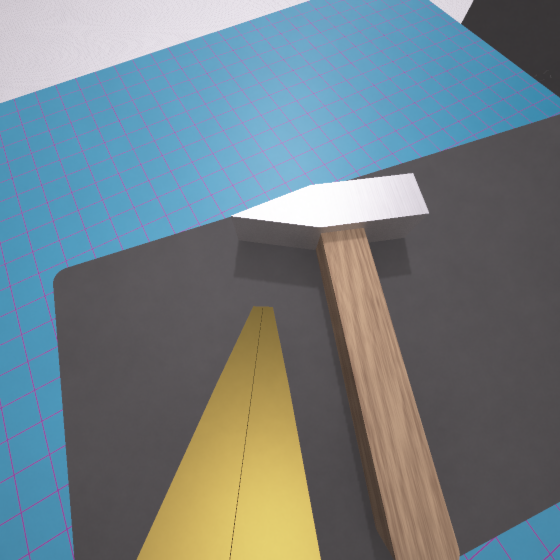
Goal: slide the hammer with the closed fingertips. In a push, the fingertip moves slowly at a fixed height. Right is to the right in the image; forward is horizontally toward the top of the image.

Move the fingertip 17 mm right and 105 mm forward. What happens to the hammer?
It slides, and turns clockwise by about 45° (seen from above).

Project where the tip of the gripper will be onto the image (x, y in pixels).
(289, 172)

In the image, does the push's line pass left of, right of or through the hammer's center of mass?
Left of it
